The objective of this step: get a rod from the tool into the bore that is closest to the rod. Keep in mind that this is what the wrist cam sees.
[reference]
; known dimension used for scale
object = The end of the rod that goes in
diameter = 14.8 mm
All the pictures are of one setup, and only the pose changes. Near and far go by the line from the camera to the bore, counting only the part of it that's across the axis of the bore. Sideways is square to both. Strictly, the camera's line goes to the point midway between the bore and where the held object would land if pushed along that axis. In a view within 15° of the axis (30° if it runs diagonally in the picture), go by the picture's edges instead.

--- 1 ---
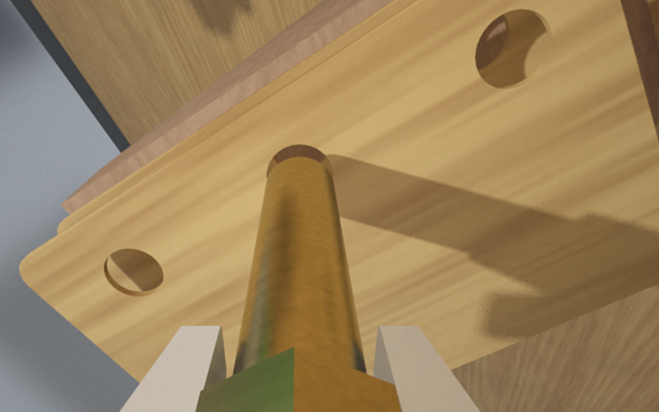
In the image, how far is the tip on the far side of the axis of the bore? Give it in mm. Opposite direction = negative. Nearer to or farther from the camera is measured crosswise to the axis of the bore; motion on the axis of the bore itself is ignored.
0

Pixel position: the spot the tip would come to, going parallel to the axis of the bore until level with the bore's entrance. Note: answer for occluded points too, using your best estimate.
(299, 175)

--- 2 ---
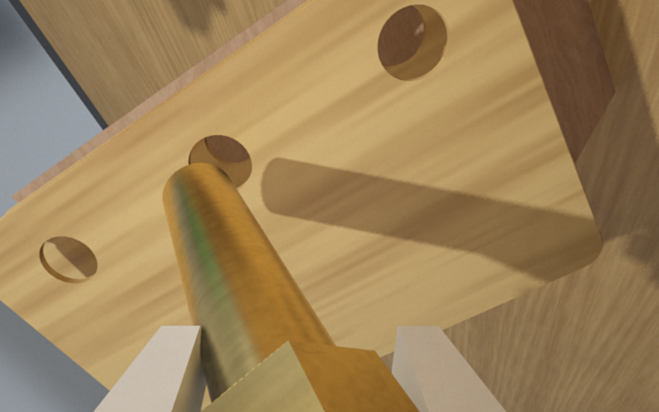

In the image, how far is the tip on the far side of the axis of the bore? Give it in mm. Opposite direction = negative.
2

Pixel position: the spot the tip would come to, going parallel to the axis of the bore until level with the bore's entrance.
(212, 168)

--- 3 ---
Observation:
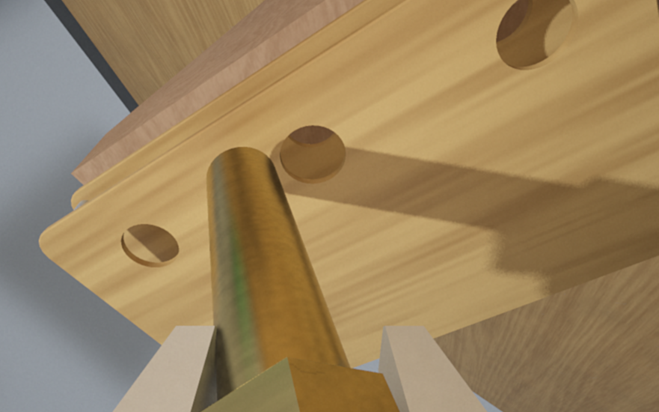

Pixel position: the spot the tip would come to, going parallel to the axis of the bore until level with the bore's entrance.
(247, 155)

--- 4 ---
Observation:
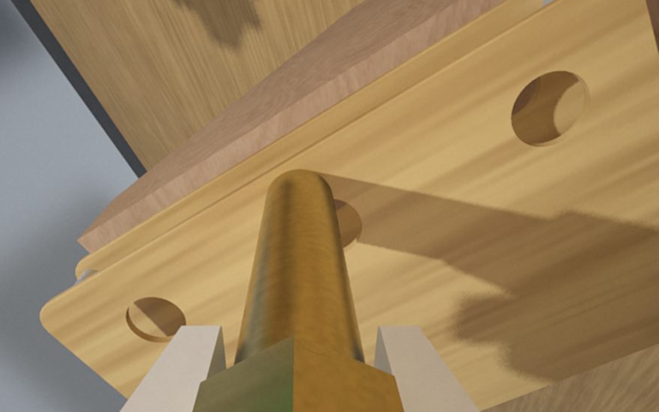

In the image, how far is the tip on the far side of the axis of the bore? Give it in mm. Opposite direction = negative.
-8

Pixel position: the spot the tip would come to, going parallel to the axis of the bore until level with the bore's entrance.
(299, 199)

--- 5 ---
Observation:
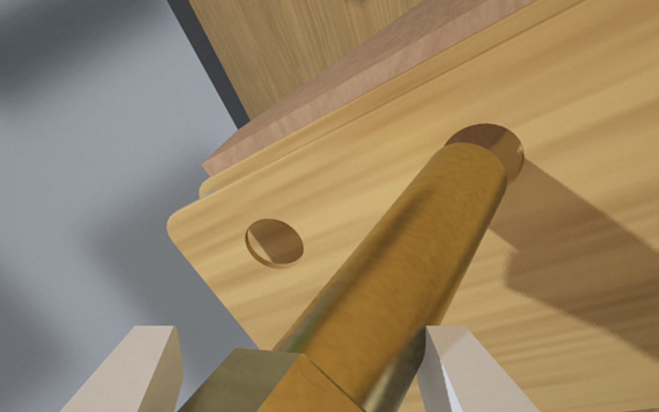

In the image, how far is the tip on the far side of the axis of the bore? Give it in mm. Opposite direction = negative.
1

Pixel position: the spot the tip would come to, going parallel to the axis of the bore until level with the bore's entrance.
(463, 170)

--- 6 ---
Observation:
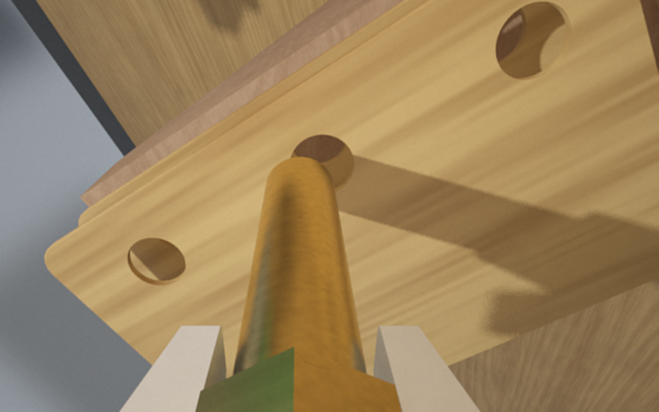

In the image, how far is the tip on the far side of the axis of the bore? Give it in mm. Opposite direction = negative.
1

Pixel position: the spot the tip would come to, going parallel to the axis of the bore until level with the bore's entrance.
(299, 170)
